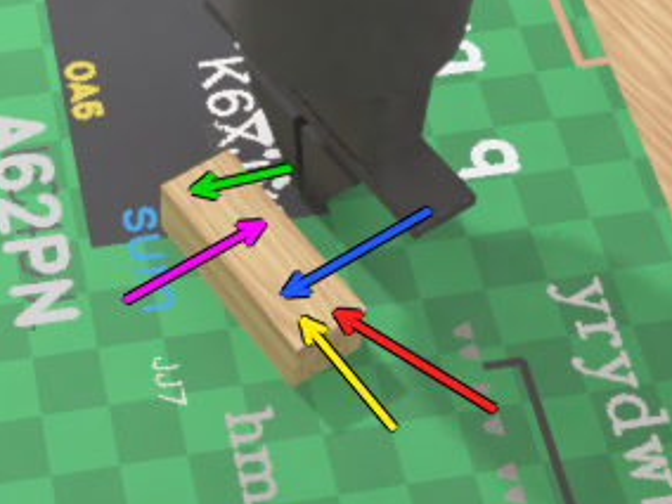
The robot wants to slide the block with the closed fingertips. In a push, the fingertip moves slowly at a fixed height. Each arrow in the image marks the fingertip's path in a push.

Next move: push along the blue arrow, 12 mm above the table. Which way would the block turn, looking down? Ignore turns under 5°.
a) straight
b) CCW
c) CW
c
